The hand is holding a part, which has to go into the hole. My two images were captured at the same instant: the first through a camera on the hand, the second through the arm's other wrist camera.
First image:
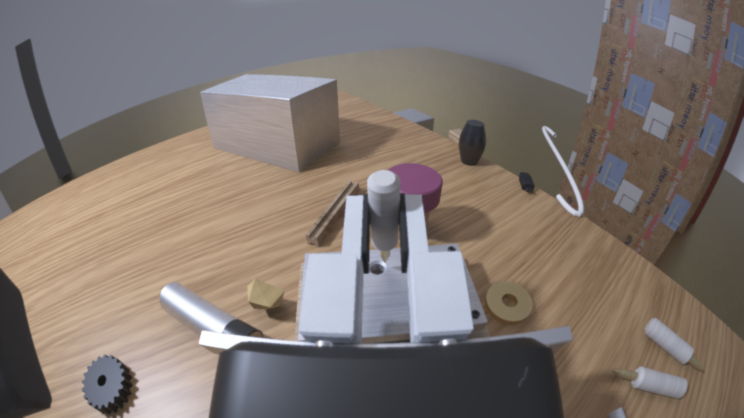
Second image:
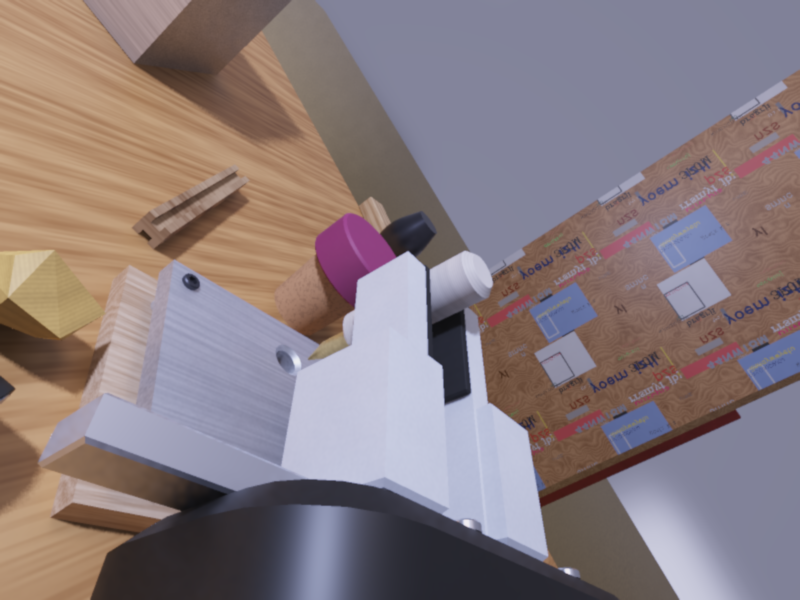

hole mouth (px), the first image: (377, 267)
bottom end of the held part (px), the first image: (385, 262)
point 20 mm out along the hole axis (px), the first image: (377, 242)
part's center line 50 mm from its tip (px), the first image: (384, 201)
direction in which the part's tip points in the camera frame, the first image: [0.04, 0.66, 0.75]
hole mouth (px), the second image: (288, 359)
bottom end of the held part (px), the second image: (308, 359)
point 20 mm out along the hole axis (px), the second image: (336, 327)
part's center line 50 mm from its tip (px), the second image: (438, 293)
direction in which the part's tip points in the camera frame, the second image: [-0.78, 0.41, 0.48]
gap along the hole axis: 4 mm
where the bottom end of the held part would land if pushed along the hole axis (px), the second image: (298, 366)
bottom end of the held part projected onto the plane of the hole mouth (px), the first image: (384, 267)

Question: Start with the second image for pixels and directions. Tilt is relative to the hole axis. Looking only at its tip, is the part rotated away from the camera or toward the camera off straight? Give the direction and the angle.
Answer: Away from the camera, 10°

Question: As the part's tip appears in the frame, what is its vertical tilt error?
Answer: Tip tilted up

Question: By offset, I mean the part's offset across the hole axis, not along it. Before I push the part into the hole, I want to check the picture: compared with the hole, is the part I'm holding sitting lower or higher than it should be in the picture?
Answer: lower

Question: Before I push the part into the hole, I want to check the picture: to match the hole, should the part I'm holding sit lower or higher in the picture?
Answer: higher

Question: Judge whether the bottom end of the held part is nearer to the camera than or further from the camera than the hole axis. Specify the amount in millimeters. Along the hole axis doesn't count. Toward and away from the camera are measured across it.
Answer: further, 3 mm

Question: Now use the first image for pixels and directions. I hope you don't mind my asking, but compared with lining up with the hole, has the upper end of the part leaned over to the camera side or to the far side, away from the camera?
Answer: Camera side

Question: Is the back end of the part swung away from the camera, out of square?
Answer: No
